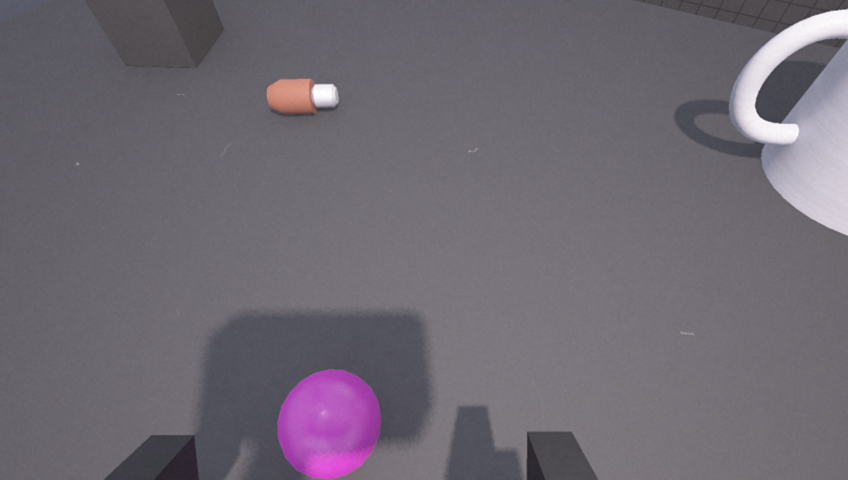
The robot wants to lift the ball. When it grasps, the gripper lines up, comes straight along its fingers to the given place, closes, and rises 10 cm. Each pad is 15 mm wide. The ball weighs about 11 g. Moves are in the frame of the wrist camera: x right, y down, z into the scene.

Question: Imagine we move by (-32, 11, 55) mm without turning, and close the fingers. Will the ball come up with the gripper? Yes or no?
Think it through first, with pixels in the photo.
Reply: Open fingertips: (188, 414) and (393, 412)
Their height above the table: 10 mm
Way in: clear.
The fingers overlap it by 24 mm from their tips.
Width at the pads: 32 mm
Once gripped, the pads press on it head-on.
Weight: about 11 g
Center of mass: (330, 422)
The pads can hold that.
Answer: Yes

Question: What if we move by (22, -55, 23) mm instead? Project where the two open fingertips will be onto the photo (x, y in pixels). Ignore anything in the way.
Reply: (322, 218) and (586, 213)
